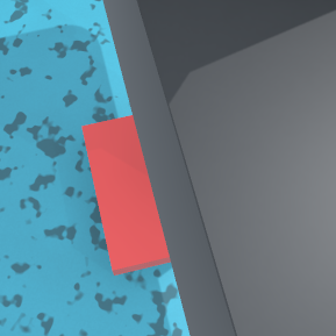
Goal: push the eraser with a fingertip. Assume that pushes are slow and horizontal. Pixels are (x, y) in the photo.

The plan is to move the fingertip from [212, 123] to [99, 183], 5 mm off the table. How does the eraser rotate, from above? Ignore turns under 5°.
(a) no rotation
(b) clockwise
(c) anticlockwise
c
